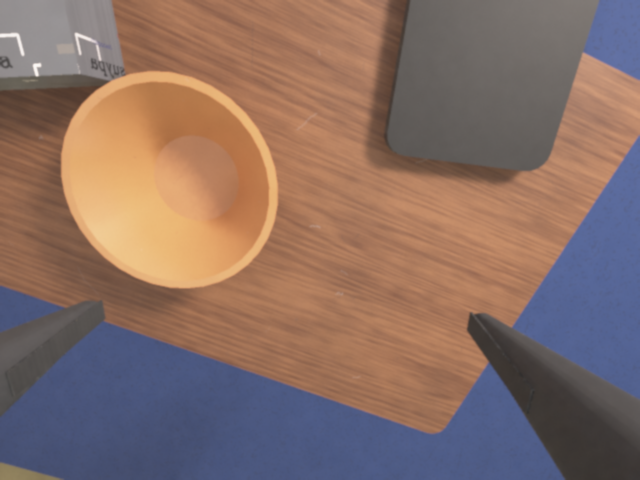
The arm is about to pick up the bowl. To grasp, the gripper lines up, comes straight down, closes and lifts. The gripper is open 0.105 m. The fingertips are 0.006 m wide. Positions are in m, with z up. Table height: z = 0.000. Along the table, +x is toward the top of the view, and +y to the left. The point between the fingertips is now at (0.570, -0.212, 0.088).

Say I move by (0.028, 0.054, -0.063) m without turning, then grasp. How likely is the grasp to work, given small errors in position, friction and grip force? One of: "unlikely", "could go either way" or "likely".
likely

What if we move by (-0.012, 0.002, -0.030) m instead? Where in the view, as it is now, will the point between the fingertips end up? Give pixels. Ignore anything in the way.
(289, 304)

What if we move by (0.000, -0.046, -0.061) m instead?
(402, 247)

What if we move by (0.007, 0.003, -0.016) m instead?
(281, 271)

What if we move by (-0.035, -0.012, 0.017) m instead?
(328, 460)
